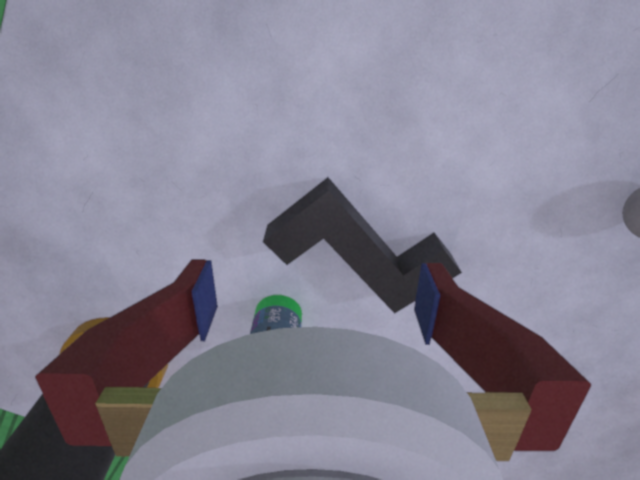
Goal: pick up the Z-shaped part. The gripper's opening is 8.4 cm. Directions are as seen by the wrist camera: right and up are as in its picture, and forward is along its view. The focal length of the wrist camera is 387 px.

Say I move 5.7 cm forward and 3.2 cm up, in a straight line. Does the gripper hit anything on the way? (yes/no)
no

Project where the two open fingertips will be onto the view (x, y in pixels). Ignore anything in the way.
[242, 216] and [391, 218]
